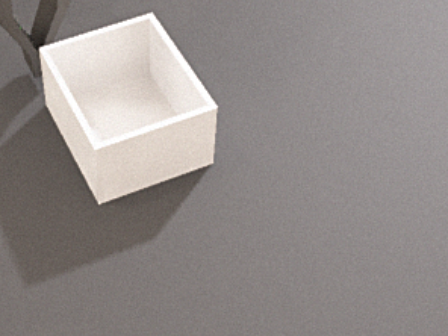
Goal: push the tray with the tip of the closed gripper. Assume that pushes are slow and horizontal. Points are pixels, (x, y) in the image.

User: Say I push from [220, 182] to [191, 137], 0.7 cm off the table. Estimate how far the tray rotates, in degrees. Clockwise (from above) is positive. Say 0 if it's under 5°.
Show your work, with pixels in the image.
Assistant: In the image, it goes mostly up.
The center of mass is at [126, 111]. Projected to the push's height, it's at [126, 126].
The push's line passes right of the center of mass.
Pushing up, right of the center of mass, turns it counterclockwise.
Answer: -12
